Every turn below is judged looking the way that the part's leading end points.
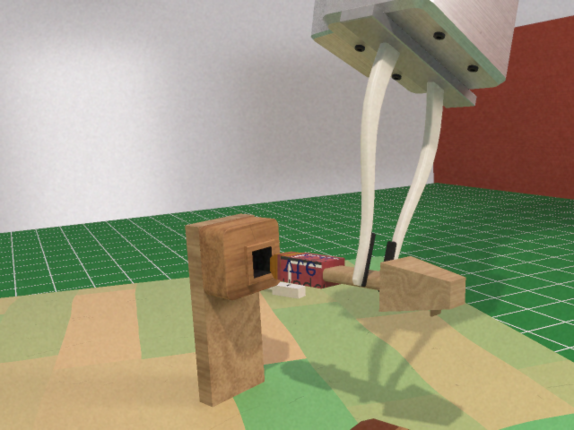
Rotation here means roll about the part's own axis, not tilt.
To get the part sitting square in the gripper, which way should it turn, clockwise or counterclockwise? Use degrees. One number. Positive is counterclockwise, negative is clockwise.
-18
